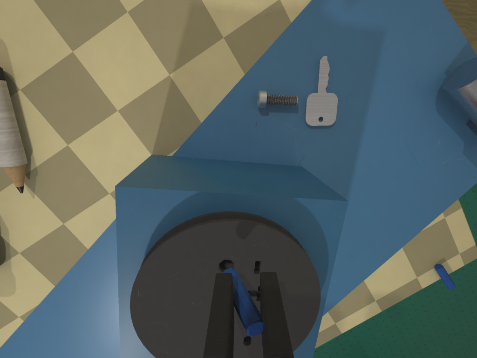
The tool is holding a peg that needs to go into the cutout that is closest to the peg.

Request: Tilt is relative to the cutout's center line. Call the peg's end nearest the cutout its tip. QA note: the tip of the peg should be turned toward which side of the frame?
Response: Right
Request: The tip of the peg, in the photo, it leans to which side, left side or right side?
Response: left
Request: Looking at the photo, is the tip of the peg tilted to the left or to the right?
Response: To the left.
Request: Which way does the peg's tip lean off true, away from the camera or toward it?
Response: Toward
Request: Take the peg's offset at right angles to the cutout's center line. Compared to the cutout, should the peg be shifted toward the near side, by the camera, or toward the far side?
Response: Toward the far side, 3.9 mm.
